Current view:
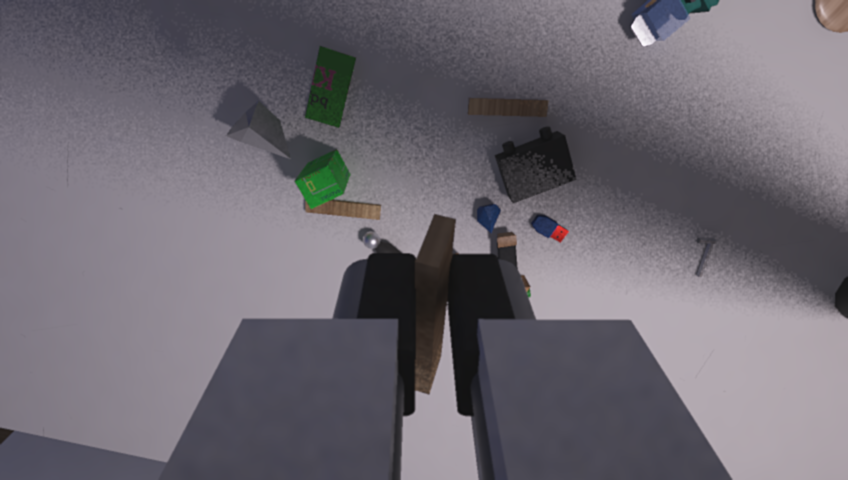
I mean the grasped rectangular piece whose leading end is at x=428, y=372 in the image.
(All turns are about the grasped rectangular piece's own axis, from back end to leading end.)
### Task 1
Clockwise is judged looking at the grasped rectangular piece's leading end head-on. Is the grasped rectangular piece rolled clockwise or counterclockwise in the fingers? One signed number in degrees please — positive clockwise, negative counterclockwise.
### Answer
-18

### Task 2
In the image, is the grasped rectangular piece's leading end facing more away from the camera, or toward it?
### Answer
Away

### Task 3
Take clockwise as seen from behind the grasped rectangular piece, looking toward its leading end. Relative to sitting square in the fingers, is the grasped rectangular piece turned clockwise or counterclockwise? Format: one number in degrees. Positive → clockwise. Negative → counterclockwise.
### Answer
18

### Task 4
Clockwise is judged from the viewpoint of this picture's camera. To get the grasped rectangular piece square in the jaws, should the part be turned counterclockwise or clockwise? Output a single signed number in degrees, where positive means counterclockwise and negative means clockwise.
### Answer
18

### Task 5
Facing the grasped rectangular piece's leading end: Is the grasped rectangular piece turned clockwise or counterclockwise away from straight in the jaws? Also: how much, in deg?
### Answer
18° counterclockwise
